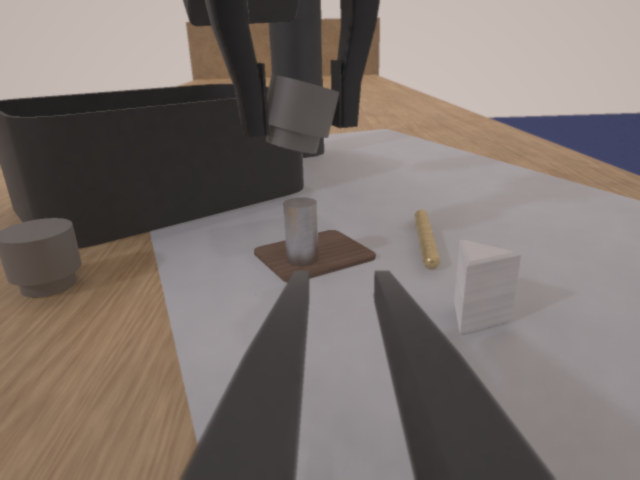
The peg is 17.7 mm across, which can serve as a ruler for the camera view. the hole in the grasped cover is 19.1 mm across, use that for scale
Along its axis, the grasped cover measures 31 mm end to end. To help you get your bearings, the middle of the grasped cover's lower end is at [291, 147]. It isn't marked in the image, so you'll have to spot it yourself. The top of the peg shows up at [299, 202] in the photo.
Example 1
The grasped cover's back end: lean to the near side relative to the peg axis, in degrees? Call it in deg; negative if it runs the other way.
-6

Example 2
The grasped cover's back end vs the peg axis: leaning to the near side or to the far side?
Far side

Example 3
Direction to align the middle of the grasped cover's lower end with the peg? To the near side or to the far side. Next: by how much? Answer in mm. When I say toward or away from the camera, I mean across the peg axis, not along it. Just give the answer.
2 mm to the far side

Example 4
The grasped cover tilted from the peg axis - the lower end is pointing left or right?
Left

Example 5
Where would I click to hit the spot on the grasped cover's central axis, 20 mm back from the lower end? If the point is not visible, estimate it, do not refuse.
[300, 106]

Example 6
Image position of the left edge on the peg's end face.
[283, 203]

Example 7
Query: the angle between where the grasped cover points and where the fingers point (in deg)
17

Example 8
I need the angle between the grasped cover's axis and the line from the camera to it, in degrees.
85

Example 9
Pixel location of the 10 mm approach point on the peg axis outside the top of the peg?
[299, 184]

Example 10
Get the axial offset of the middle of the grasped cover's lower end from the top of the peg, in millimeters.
30

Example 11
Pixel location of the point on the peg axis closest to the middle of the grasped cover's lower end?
[297, 146]

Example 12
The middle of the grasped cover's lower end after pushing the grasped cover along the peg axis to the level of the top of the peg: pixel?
[294, 203]
